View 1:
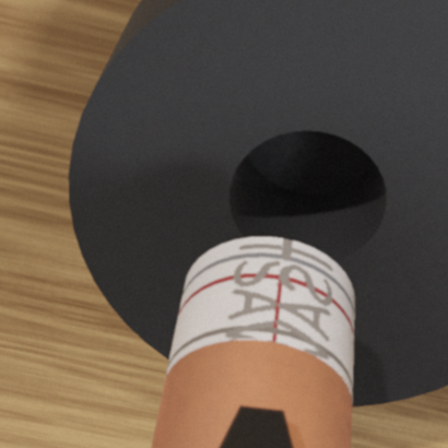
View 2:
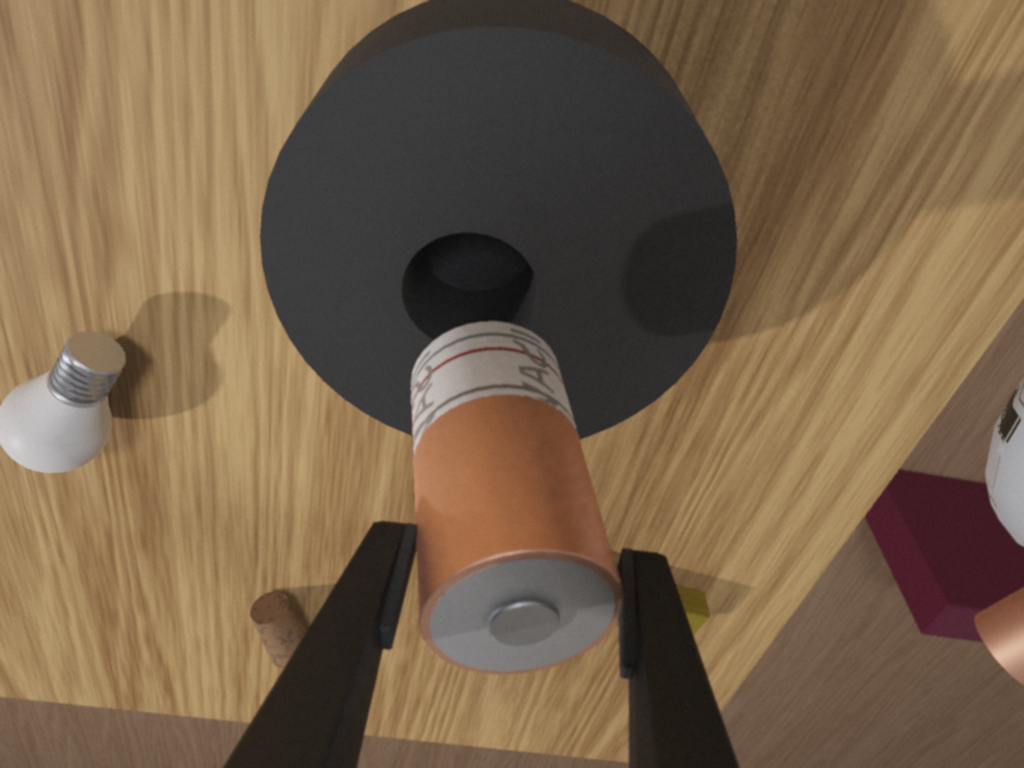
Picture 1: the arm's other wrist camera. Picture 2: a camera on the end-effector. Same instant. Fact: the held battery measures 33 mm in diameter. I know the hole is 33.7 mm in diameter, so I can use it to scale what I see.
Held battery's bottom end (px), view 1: [268, 298]
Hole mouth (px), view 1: [307, 202]
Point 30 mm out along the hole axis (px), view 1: [300, 290]
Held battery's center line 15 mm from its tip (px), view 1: [262, 358]
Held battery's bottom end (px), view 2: [485, 382]
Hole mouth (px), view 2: [469, 294]
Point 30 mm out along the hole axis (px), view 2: [463, 367]
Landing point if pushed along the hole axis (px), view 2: [489, 315]
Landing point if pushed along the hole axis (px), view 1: [278, 218]
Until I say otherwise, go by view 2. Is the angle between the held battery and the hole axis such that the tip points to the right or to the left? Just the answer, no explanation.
Left
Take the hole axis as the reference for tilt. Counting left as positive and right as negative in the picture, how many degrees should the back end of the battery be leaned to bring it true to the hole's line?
7°
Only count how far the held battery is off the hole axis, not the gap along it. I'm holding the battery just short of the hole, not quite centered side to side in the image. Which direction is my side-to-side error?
Rightward.
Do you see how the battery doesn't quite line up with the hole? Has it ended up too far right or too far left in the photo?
It's ended up too far right.
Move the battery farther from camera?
No
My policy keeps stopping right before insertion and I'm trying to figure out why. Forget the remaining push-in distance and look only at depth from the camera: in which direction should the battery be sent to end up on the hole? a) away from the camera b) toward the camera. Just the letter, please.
b
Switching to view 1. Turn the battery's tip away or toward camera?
away
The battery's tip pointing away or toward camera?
toward
